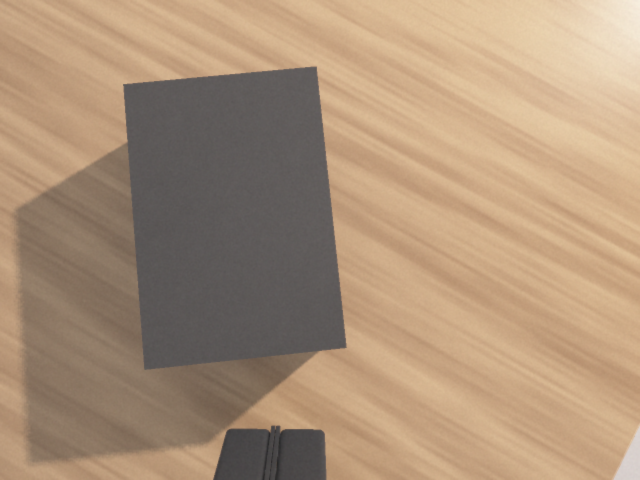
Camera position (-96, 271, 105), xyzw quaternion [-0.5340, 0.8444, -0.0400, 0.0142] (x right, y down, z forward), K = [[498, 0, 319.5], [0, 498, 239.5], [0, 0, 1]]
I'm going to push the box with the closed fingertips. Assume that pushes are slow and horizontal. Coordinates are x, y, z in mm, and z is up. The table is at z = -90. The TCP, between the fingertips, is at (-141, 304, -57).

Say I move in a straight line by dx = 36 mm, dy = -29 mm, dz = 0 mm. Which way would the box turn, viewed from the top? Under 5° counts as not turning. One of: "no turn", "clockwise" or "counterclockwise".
counterclockwise
